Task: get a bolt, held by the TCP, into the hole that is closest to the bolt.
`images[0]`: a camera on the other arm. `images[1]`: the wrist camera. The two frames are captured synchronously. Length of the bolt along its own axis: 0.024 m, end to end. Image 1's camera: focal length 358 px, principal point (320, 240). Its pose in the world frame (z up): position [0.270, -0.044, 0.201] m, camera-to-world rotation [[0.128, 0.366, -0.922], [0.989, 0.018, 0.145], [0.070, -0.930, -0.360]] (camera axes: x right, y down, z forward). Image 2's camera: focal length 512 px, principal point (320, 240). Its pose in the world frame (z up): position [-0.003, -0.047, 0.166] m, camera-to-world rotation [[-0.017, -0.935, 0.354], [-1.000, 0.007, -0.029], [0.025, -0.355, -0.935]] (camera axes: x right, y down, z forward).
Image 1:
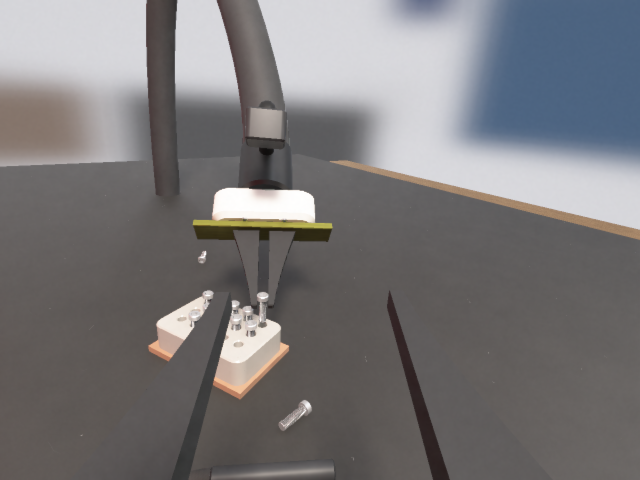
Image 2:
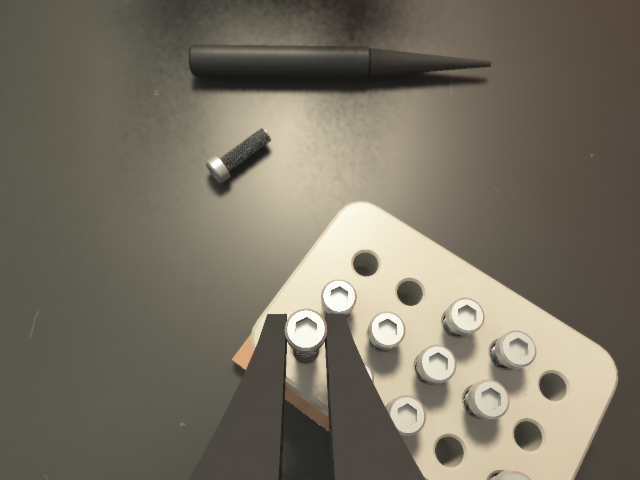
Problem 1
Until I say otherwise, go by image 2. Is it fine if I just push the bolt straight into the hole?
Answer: Yes. It's lined up and straight, so slide it straight in.
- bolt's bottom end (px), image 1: (262, 320)
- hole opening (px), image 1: (262, 324)
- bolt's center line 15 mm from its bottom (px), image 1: (262, 304)
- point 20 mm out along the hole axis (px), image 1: (262, 303)
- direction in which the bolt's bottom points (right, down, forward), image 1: [-0.07, 0.93, 0.36]
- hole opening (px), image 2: (305, 349)
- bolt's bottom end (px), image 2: (306, 346)
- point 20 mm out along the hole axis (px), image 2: (305, 336)
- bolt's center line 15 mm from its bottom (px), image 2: (306, 336)
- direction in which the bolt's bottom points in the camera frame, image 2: [-0.02, 0.36, 0.93]
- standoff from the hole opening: 4 mm
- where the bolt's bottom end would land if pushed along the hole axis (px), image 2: (306, 349)
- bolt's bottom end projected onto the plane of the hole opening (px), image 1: (262, 324)
